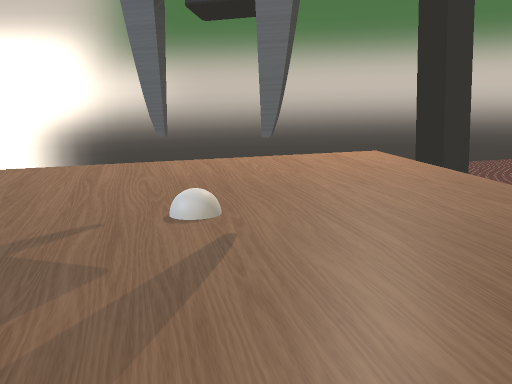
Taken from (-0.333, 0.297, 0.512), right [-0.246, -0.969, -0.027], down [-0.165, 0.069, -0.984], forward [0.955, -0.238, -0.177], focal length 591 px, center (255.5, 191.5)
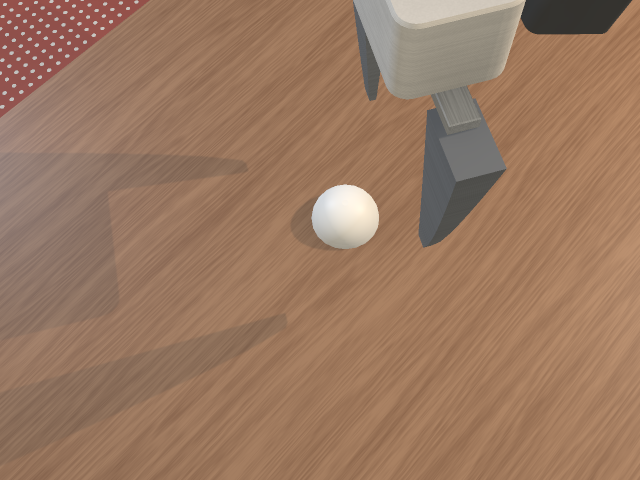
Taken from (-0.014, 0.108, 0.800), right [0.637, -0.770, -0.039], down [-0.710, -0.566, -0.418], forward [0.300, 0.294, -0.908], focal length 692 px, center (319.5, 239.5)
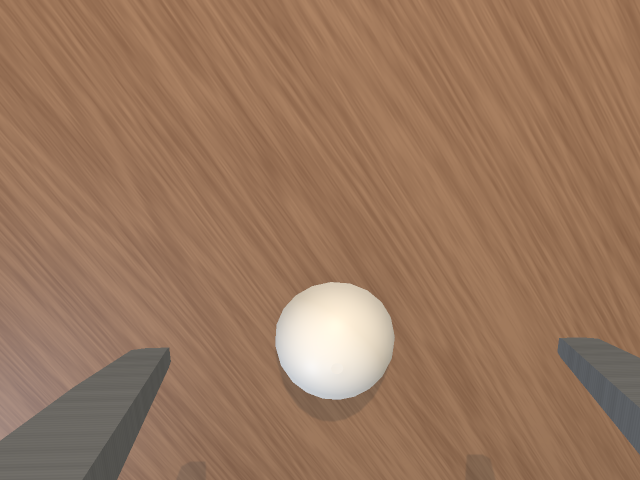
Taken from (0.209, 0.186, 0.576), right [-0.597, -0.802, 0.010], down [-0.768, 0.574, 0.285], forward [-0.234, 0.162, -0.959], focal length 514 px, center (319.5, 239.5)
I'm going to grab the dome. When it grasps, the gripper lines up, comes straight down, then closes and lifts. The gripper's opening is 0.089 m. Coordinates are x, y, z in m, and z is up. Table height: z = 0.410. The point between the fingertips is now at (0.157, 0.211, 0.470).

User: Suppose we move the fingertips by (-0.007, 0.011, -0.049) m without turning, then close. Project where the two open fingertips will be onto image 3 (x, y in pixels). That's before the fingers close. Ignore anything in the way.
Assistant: (199, 312) and (470, 305)

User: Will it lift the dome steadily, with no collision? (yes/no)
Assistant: no
